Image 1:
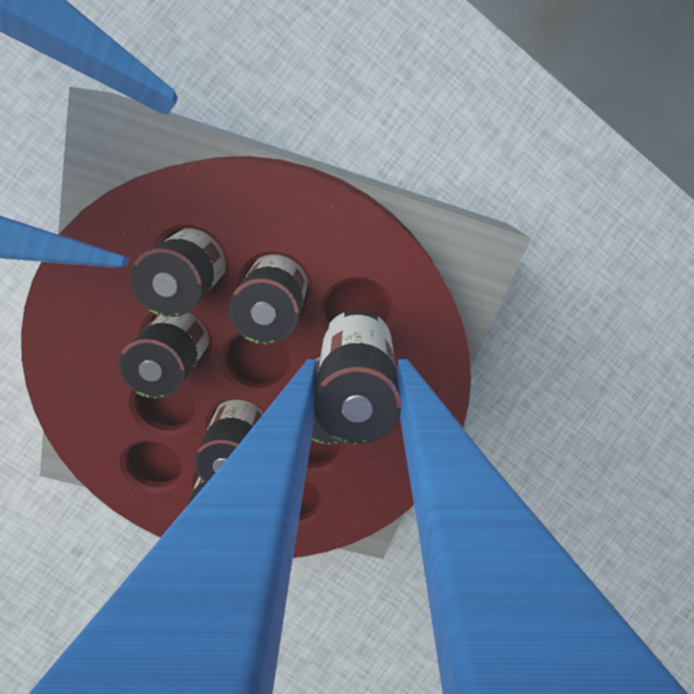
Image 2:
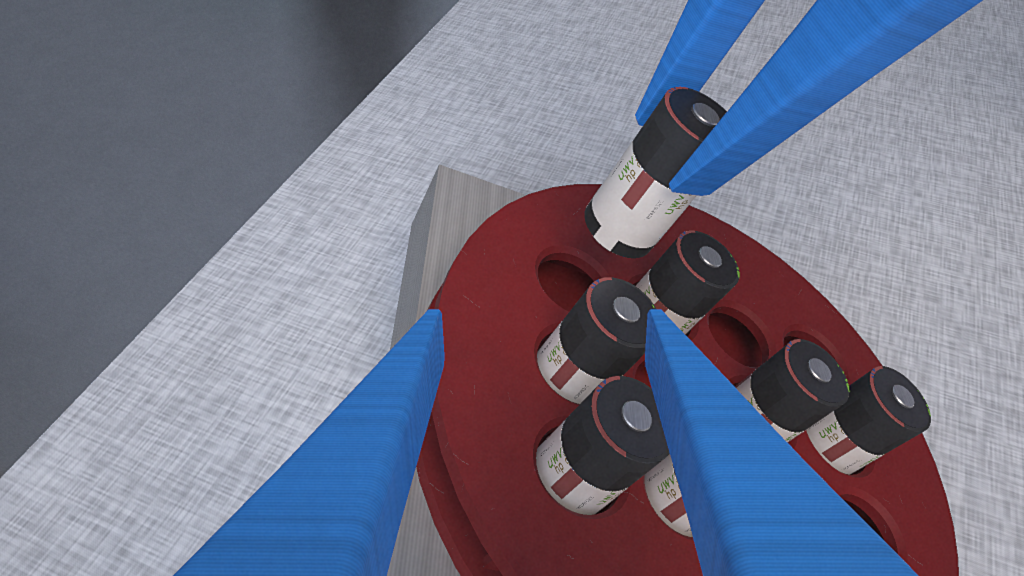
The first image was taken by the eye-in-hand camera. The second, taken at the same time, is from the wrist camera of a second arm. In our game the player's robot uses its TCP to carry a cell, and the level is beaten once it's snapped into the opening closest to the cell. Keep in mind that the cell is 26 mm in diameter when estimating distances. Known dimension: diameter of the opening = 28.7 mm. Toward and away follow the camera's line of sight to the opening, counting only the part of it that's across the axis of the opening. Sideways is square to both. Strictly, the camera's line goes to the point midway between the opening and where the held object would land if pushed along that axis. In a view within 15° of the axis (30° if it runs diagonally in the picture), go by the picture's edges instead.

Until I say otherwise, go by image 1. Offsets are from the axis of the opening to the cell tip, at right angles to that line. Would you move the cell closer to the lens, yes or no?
Yes
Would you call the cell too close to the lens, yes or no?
No
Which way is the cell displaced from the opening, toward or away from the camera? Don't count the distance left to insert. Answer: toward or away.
away
